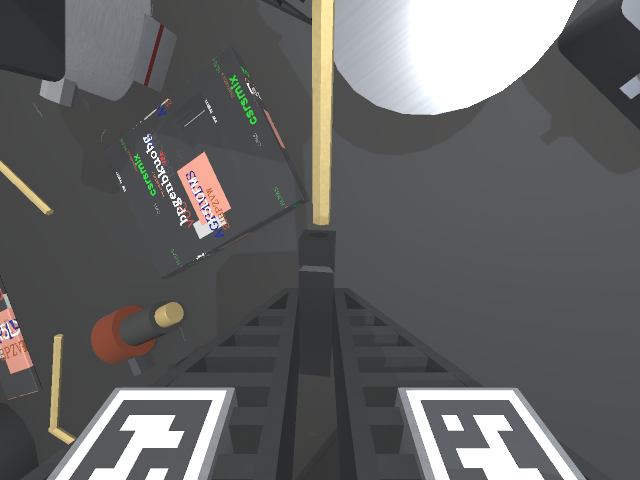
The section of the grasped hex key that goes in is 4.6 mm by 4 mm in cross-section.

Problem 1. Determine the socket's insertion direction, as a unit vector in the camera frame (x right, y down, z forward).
[-0.01, 0.96, 0.29]
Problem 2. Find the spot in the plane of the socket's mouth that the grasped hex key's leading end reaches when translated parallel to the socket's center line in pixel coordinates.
(321, 233)
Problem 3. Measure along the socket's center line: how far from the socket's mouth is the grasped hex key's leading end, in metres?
0.0027 m
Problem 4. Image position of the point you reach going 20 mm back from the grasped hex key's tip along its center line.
(322, 139)
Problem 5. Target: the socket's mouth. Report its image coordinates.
(318, 234)
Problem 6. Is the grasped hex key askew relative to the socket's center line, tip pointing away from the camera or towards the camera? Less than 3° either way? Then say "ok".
away
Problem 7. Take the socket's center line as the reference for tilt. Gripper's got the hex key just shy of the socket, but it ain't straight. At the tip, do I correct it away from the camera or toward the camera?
Toward
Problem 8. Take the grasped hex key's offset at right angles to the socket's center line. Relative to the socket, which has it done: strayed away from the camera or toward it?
away
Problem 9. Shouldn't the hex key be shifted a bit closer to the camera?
Yes
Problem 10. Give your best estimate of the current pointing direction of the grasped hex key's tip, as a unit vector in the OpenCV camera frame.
[0.00, 0.91, 0.42]
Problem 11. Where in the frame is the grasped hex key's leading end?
(321, 223)
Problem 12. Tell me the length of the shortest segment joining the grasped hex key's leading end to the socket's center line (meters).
0.0019
